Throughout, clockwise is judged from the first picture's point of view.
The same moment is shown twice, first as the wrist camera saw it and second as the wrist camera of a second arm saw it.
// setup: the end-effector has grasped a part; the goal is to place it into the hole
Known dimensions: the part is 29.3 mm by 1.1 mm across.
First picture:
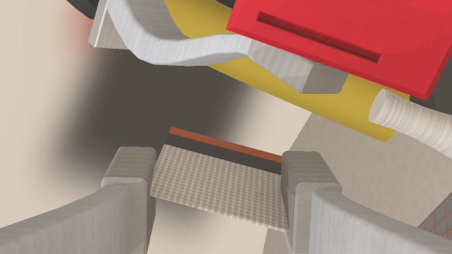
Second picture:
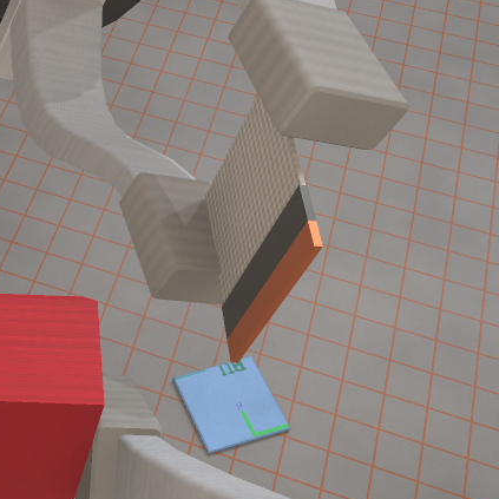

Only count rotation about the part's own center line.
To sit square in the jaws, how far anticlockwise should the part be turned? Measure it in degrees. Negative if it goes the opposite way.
12
